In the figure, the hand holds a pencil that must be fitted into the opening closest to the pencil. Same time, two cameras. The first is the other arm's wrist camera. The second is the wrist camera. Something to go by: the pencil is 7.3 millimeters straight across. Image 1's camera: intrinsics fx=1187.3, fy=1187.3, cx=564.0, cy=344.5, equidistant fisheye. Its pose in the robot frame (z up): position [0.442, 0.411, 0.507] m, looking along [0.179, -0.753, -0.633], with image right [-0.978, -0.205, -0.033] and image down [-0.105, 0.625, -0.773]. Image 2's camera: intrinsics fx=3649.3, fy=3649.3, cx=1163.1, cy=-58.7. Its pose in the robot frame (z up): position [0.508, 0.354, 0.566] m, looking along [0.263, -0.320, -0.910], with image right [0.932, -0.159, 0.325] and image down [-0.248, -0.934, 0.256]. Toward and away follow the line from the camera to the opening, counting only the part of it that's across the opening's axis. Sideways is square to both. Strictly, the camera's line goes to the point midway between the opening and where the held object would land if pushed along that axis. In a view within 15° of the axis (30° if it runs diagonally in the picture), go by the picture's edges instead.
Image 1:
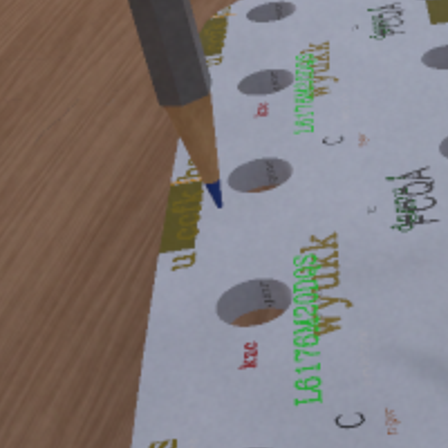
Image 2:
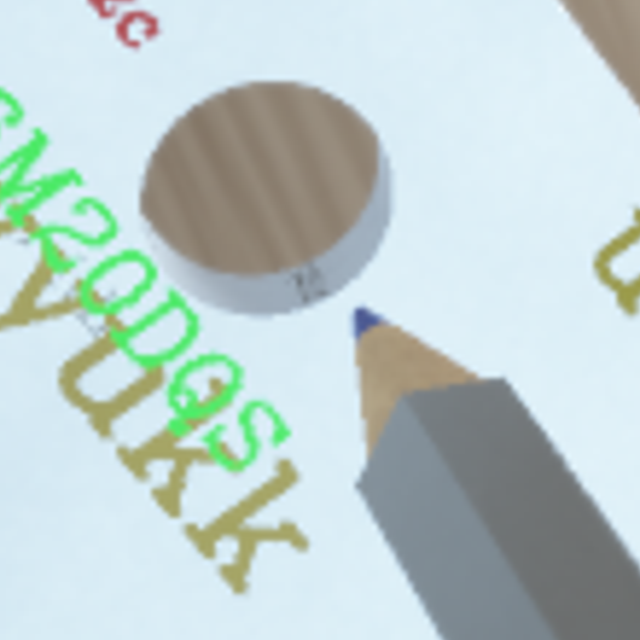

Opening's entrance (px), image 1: x=254, y=302
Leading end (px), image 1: x=220, y=206
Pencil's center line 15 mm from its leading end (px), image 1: x=188, y=102
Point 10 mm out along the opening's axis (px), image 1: x=239, y=240
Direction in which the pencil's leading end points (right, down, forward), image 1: [0.11, 0.78, 0.61]
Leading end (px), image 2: x=361, y=315
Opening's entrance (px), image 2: x=268, y=199
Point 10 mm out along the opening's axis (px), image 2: x=293, y=279
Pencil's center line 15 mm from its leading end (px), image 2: x=450, y=455
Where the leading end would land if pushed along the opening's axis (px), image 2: x=318, y=194
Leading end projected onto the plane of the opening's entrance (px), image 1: x=241, y=298
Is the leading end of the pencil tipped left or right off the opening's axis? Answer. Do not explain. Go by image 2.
Left
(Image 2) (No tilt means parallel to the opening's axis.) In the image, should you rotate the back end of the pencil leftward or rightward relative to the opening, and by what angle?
Leftward, 5°
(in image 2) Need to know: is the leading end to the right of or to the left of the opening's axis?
Right
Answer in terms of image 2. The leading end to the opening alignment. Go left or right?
Left
